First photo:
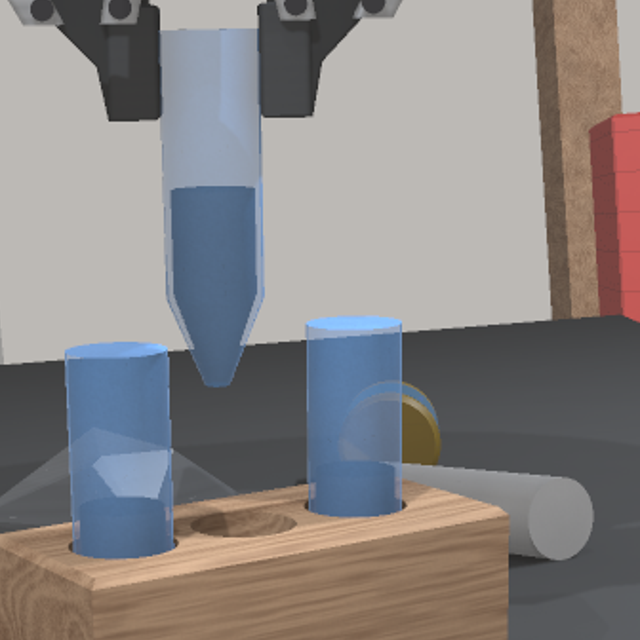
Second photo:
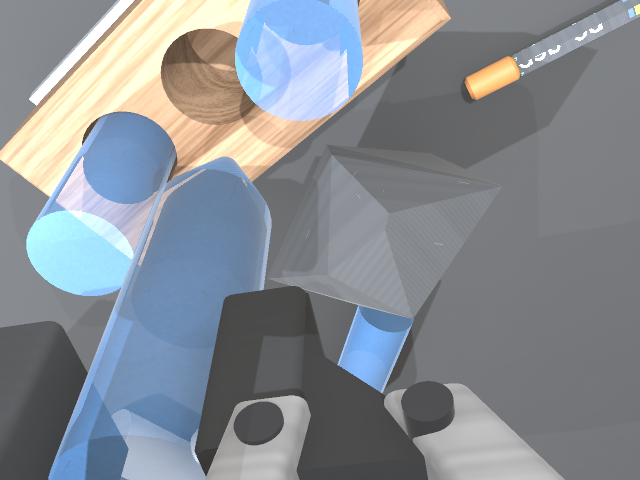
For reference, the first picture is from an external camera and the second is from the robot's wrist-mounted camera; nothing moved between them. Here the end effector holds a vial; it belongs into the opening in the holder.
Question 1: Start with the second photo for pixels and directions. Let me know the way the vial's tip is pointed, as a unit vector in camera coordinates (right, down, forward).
[0.01, -0.58, 0.82]
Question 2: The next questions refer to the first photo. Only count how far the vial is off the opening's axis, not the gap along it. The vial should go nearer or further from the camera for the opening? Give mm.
Nearer, 7.5 mm.
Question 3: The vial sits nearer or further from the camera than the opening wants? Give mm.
Further, 7.5 mm.
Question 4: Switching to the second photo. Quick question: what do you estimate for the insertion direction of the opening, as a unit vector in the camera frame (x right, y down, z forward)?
[0.01, -0.58, 0.82]
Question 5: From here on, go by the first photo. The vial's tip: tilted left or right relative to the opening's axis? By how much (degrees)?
0°
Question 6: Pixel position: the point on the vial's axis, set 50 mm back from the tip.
(211, 141)
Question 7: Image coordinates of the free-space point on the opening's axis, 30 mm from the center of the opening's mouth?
(240, 382)
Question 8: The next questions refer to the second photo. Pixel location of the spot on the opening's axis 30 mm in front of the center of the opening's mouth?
(189, 141)
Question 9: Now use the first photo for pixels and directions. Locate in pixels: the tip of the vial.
(217, 384)
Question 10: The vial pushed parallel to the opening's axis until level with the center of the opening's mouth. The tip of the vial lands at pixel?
(220, 516)
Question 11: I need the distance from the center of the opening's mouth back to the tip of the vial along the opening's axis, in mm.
28.4 mm
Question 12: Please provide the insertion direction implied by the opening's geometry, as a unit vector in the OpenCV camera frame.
[0.02, 0.97, 0.25]
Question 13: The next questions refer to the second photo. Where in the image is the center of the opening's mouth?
(211, 78)
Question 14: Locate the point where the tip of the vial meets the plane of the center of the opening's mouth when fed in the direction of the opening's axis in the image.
(241, 105)
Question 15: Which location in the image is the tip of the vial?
(225, 168)
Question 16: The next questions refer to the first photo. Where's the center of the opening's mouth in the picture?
(243, 524)
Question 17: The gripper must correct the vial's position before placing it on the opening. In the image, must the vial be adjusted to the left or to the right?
To the right
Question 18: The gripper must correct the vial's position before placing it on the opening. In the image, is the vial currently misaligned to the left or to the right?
To the left
